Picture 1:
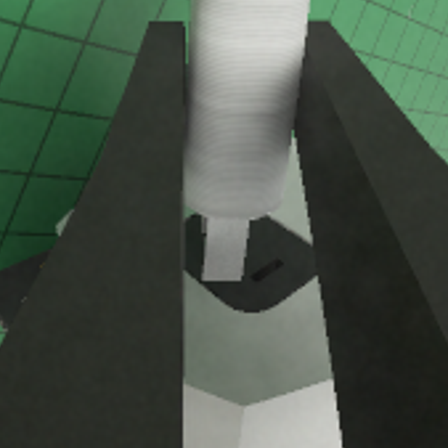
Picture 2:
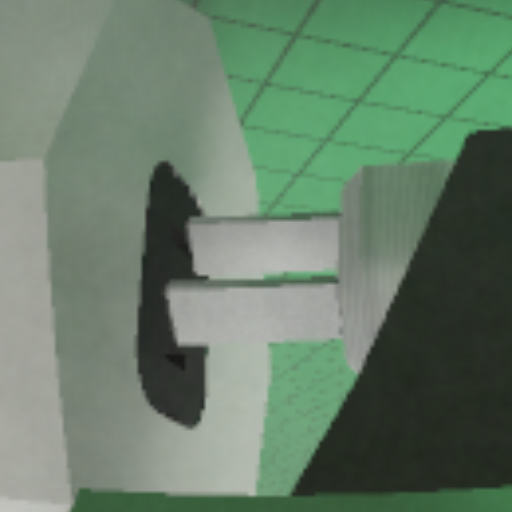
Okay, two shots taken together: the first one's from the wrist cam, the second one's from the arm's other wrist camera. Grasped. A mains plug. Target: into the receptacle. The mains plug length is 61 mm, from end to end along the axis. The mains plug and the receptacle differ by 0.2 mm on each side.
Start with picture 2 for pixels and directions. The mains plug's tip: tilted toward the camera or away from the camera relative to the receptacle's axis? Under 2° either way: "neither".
toward

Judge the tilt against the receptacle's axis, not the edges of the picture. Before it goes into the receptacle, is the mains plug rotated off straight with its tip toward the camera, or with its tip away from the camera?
It's rotated with its tip toward the camera.

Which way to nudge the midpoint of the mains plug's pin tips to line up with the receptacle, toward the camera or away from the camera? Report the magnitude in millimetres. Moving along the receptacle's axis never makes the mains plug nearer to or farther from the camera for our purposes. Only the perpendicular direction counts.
away, 4.4 mm

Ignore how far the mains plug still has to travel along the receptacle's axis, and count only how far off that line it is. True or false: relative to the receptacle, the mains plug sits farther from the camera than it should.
False

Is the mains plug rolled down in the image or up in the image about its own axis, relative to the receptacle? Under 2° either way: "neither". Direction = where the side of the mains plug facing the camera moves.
up

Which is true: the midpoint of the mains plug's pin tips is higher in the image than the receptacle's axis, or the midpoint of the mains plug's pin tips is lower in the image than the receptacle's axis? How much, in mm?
higher, 2.0 mm

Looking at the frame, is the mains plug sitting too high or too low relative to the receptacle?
Too high

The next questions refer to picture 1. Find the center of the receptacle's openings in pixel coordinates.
(241,251)

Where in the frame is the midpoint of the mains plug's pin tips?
(219,255)

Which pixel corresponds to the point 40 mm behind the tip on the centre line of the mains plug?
(240,51)

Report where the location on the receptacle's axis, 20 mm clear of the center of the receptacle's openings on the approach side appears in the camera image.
(247,168)

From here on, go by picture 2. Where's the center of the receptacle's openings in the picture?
(178,297)

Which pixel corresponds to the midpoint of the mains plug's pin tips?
(180,278)

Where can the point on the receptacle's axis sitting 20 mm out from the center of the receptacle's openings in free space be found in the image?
(365,290)

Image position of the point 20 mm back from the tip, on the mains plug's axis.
(378,270)

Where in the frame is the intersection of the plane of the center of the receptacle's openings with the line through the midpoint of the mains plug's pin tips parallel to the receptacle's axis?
(163,278)

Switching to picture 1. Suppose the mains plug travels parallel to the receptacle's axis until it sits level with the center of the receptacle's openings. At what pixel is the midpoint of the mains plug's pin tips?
(219,262)
